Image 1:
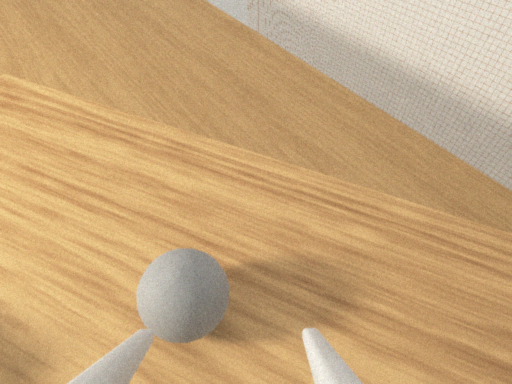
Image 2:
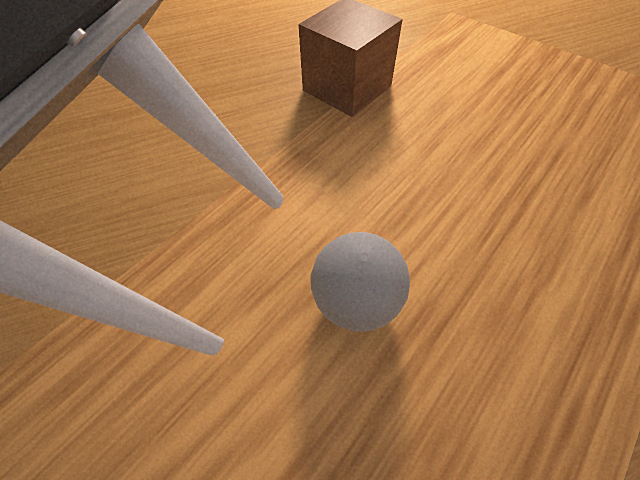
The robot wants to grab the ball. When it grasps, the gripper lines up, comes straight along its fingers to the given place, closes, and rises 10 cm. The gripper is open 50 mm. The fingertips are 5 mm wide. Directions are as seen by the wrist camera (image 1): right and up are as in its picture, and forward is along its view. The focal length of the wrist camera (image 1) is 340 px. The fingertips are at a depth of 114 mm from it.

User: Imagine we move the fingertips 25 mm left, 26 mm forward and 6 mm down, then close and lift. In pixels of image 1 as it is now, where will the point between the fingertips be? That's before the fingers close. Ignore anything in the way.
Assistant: (173, 322)

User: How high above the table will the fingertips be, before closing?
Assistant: 47 mm

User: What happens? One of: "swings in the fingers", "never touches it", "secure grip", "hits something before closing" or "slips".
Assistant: never touches it

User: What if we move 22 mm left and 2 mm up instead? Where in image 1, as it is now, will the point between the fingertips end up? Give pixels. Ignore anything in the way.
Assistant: (162, 327)

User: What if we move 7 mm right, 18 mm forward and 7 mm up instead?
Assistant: (251, 298)

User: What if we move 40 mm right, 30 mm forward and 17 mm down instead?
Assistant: (328, 346)
